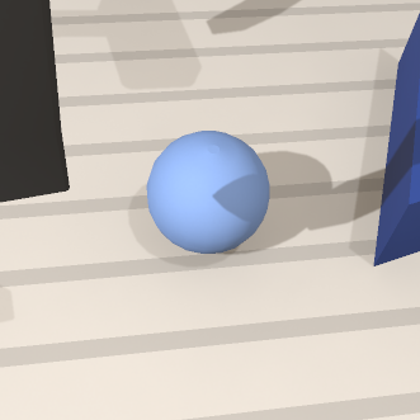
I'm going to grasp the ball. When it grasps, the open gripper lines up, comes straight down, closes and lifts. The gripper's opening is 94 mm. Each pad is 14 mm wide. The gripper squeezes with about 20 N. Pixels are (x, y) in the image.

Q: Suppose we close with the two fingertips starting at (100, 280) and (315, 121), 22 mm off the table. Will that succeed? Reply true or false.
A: true
